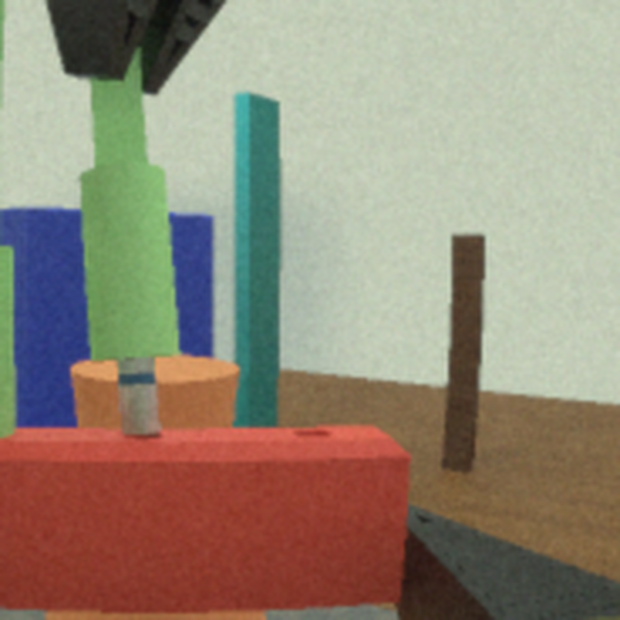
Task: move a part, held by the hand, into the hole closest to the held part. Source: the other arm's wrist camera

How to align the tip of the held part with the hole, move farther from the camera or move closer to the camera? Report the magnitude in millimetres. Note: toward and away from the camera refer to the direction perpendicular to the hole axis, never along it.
Can't tell exactly from this view: probably between 2 mm closer and 9 mm farther. A closer look or another angle would help.
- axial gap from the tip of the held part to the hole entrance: 0 mm
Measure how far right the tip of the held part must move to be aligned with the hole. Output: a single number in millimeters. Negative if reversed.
0
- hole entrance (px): (142, 435)
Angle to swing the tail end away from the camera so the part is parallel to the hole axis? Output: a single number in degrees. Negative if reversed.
-7
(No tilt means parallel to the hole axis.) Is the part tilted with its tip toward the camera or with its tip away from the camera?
It's tilted 7° with its tip toward the camera.
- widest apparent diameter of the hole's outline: 39 px
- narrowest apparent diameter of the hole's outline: 8 px
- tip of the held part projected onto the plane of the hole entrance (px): (141, 436)
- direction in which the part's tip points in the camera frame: [0.07, 0.99, -0.09]
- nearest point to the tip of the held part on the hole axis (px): (142, 431)
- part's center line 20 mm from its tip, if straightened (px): (140, 289)
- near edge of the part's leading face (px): (140, 434)
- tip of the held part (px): (141, 433)
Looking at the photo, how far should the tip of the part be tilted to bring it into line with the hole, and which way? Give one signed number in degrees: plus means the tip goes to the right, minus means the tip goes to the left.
-4°
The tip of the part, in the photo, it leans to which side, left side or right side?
right
